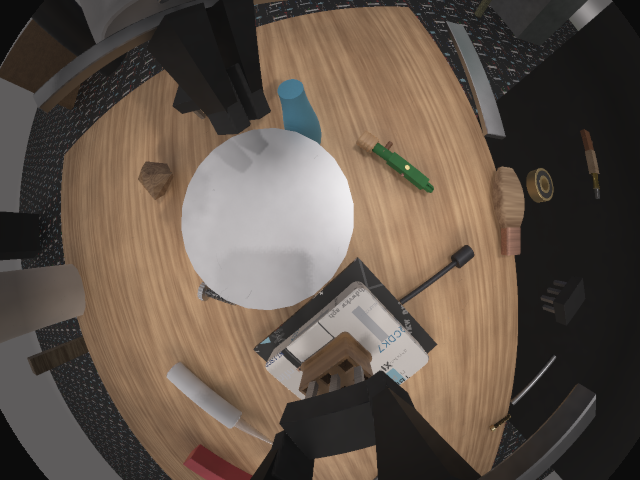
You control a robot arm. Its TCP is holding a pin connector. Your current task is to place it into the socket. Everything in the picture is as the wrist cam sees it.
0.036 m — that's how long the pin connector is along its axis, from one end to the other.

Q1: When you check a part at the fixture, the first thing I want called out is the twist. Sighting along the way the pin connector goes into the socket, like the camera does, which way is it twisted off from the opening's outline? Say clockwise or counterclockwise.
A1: clockwise
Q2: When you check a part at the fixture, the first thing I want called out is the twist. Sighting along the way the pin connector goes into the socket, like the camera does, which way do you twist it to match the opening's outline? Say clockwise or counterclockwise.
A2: counterclockwise
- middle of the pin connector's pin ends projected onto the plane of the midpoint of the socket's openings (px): [340, 384]
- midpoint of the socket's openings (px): [336, 386]
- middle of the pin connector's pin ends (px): [340, 385]
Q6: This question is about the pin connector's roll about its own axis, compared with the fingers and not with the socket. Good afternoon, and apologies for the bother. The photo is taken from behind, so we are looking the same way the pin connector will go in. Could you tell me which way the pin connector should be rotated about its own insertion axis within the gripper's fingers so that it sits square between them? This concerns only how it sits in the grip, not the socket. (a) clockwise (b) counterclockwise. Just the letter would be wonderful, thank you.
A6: b
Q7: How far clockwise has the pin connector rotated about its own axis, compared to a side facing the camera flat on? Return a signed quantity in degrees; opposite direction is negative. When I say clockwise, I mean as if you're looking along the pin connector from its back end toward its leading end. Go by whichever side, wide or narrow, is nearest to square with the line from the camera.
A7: -25.7
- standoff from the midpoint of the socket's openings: 1.0 mm
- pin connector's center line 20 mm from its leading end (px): [339, 410]
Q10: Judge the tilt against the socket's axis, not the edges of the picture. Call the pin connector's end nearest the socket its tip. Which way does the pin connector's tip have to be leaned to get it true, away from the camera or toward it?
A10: Toward
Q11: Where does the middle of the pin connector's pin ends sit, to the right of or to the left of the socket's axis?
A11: right
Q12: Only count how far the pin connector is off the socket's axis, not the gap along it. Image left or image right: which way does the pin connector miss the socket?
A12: Image right
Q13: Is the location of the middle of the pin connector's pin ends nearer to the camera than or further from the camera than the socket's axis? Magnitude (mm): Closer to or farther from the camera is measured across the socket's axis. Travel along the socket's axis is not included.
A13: 0.9 mm nearer
